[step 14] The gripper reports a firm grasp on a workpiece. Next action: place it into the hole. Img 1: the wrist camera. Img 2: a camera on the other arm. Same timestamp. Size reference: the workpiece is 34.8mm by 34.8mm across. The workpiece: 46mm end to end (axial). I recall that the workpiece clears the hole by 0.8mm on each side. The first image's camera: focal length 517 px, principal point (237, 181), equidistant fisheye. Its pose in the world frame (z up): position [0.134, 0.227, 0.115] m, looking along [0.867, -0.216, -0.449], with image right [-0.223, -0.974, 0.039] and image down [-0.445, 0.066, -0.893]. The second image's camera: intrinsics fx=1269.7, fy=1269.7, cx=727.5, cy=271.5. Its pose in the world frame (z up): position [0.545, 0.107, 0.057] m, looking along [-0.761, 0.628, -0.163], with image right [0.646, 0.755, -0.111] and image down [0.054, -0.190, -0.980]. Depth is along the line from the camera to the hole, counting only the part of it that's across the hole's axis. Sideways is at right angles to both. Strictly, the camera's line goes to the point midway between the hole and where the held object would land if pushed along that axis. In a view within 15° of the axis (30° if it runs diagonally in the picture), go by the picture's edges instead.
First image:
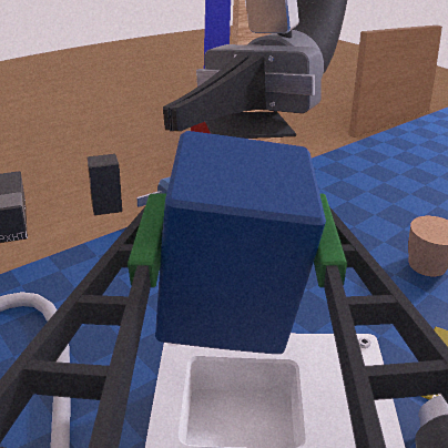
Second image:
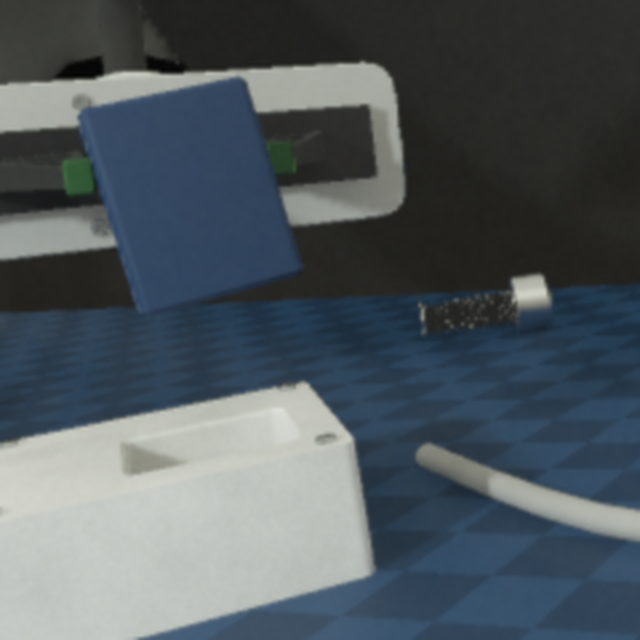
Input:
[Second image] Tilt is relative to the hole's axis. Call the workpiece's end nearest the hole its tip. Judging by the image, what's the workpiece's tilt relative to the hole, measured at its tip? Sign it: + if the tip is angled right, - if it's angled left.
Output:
7°

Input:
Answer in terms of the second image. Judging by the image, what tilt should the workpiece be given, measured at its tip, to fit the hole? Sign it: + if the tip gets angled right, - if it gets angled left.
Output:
-7°

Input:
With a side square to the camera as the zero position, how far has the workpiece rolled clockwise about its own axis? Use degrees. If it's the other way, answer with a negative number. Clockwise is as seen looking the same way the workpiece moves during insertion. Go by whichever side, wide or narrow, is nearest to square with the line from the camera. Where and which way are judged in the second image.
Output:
-4

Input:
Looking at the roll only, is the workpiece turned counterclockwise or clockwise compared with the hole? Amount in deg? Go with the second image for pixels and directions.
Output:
counterclockwise, 1°

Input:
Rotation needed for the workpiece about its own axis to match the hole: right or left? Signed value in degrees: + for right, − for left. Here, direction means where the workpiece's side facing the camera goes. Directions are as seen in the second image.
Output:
-1

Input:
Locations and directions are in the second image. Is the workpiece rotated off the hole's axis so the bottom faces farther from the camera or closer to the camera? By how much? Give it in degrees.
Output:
closer, 5°

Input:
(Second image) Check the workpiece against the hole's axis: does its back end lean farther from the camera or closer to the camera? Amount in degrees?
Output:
farther, 5°

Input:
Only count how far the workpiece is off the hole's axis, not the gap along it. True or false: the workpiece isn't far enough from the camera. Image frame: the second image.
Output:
True

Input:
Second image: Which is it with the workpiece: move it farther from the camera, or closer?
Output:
Move it farther from the camera, 6 mm.

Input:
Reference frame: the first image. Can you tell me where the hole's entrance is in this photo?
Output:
(242, 400)

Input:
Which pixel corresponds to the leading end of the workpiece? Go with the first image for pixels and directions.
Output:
(221, 305)

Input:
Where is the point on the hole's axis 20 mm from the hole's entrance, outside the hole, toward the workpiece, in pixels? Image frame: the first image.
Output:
(245, 358)

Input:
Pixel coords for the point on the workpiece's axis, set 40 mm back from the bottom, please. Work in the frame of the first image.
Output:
(243, 190)

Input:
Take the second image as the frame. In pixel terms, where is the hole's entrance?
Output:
(209, 439)

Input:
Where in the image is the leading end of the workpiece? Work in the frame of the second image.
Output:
(219, 293)

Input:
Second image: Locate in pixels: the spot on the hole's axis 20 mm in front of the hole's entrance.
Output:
(193, 357)

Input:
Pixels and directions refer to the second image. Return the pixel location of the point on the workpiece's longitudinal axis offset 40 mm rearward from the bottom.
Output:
(167, 125)

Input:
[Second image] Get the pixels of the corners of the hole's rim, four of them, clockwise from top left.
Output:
(124, 440), (278, 407), (299, 438), (127, 475)

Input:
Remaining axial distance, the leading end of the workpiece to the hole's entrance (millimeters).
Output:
35 mm

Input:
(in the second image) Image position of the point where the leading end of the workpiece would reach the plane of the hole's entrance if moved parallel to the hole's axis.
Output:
(245, 437)

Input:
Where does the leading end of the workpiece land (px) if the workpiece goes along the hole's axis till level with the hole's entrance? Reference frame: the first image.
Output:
(219, 384)
